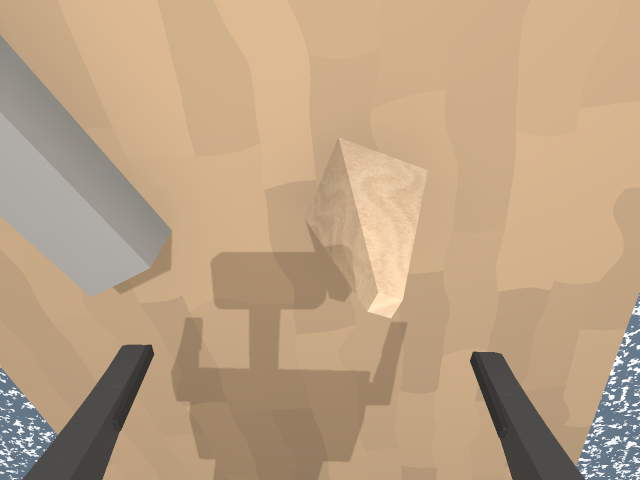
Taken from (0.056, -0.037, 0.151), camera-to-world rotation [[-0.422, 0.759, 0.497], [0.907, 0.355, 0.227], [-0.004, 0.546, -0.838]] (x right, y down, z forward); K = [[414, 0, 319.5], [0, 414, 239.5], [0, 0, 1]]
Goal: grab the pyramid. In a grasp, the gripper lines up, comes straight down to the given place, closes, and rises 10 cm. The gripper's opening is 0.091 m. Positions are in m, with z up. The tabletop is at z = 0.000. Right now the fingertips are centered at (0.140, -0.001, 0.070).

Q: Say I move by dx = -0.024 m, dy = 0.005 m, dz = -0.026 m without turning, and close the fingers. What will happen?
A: It's held firmly, and lifts cleanly.

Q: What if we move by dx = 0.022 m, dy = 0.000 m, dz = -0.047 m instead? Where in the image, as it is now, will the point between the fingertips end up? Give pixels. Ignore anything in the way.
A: (292, 297)

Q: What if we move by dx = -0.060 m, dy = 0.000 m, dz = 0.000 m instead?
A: (428, 178)

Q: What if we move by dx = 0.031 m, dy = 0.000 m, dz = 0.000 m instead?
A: (272, 412)

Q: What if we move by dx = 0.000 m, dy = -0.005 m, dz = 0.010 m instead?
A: (293, 374)

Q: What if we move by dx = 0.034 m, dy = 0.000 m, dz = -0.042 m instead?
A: (281, 324)

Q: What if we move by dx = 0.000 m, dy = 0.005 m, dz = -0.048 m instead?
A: (327, 259)

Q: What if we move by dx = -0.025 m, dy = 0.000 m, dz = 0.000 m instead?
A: (353, 291)
